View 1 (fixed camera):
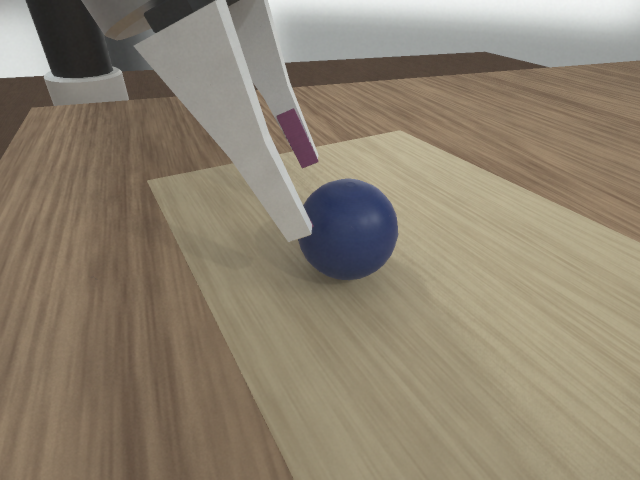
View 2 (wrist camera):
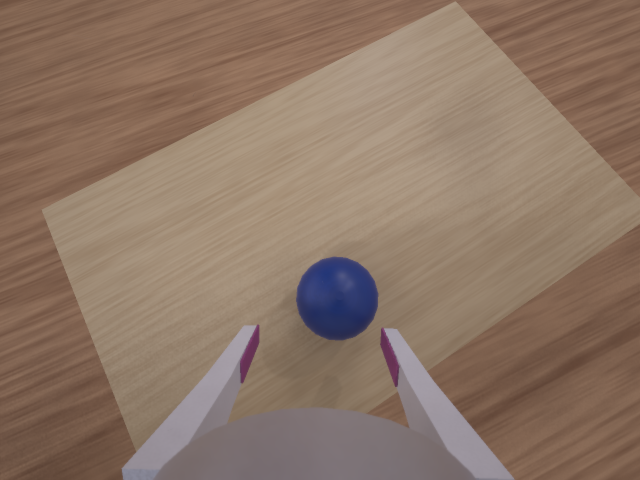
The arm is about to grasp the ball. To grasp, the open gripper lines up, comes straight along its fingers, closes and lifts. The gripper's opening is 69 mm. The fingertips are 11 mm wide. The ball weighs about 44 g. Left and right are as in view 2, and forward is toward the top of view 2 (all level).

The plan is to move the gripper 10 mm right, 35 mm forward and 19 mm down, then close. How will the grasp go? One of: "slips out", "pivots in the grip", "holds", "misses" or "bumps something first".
holds

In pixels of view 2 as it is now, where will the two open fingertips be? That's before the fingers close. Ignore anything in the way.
(283, 274) and (387, 277)

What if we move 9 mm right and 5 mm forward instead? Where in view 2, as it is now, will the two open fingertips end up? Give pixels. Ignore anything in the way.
(275, 323) and (395, 326)

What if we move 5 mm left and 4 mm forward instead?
(251, 325) and (372, 328)

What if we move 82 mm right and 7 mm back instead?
(405, 346) and (527, 348)

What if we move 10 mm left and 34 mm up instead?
(220, 340) and (373, 343)

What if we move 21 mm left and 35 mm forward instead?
(228, 271) and (343, 274)

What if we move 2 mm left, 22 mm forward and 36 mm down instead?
(268, 296) and (365, 298)

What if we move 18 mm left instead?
(228, 333) and (349, 336)
